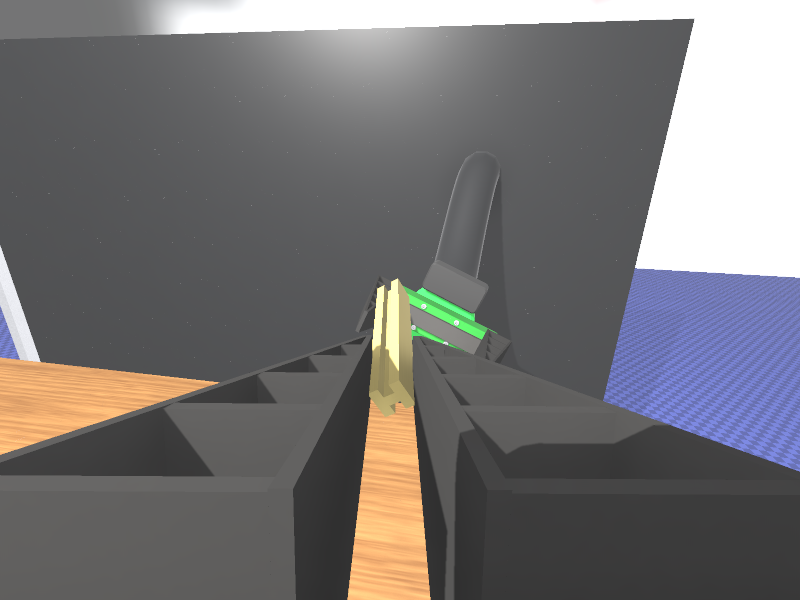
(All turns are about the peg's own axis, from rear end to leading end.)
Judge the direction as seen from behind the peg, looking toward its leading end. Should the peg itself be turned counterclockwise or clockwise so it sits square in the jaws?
clockwise
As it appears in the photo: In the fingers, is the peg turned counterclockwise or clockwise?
counterclockwise
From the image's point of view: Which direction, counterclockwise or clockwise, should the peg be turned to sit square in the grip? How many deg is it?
30 deg clockwise
